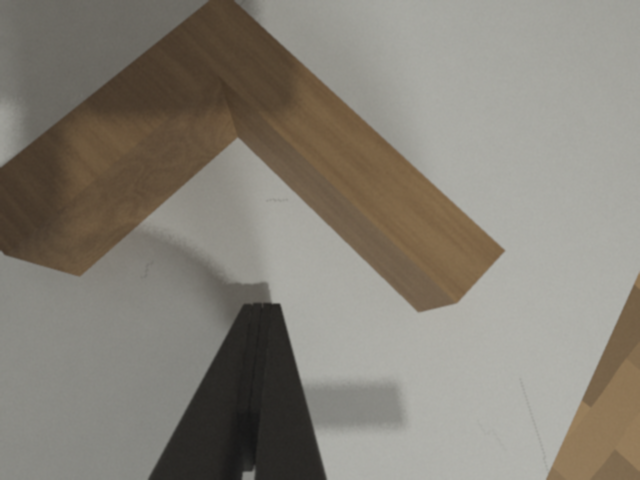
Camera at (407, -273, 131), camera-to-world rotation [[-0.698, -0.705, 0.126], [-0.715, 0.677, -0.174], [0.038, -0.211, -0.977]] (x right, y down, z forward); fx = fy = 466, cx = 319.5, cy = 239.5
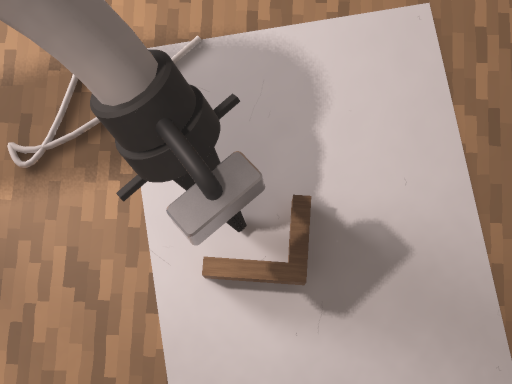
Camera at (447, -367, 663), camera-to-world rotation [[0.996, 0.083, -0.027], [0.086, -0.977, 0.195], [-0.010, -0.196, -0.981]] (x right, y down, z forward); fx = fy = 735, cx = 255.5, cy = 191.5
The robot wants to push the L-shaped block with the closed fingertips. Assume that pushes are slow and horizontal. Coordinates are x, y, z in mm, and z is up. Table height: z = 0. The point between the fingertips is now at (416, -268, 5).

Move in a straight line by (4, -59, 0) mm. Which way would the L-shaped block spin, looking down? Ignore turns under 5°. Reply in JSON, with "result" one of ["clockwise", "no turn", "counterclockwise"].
{"result": "counterclockwise"}

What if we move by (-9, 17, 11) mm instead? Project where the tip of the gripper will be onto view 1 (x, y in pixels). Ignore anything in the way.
(234, 407)
